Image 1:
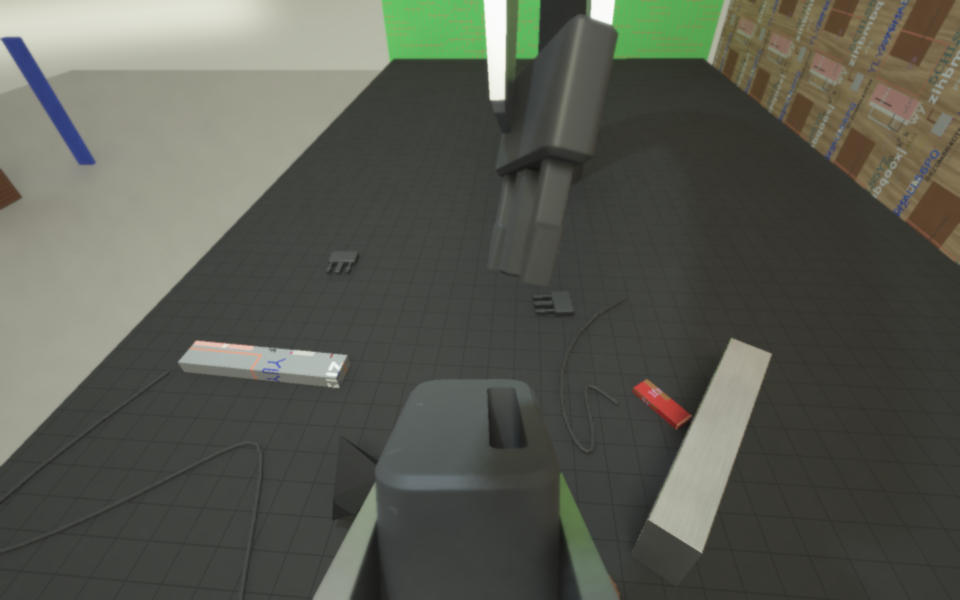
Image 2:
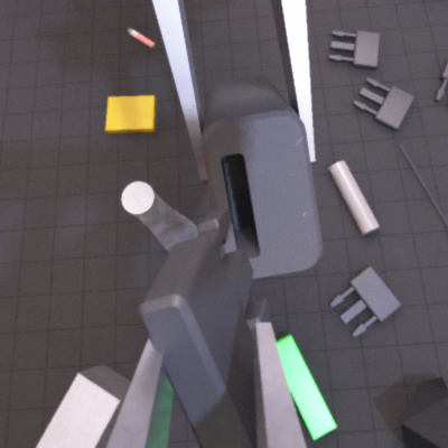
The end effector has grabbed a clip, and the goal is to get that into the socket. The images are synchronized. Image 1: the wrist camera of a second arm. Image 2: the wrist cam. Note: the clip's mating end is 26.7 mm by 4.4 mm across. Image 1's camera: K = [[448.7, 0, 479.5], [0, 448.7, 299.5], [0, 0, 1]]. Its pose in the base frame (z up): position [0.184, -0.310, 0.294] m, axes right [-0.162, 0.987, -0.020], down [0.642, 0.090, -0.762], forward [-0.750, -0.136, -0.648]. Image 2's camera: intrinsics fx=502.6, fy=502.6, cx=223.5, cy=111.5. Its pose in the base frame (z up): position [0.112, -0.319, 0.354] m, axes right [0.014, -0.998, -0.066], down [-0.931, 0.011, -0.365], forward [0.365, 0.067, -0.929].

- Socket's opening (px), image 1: (504, 412)
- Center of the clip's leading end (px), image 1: (513, 275)
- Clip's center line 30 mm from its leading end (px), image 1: (548, 99)
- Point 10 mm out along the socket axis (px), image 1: (504, 358)
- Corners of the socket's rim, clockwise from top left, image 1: (486, 387), (514, 387), (529, 448), (489, 448)
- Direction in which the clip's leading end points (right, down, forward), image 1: [-0.18, 0.98, 0.12]
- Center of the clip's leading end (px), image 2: (239, 261)
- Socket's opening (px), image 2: (240, 207)
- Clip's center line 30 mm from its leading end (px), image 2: (210, 365)
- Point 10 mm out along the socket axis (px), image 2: (243, 224)
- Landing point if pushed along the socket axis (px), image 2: (234, 214)
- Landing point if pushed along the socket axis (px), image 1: (514, 409)
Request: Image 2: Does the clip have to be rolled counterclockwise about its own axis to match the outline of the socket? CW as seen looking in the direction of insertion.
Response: No
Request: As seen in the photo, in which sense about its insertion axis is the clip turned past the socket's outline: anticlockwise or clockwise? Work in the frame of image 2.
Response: anticlockwise
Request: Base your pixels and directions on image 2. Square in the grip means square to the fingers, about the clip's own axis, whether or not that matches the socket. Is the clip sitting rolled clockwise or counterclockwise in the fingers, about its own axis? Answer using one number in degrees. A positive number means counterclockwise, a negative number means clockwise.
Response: 22.3
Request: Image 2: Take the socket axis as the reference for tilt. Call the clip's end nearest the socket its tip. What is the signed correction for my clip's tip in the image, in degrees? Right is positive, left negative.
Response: -11.2°
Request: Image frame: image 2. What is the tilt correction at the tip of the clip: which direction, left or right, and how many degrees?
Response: Left, 11.2°
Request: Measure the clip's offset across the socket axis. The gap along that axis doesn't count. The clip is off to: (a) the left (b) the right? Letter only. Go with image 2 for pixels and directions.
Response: a
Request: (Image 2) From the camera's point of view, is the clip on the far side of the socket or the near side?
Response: The far side
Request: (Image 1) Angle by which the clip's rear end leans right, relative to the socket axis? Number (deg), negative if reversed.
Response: 11.2
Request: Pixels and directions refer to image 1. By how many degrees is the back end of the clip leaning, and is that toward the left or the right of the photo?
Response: 11.2°, toward the right.
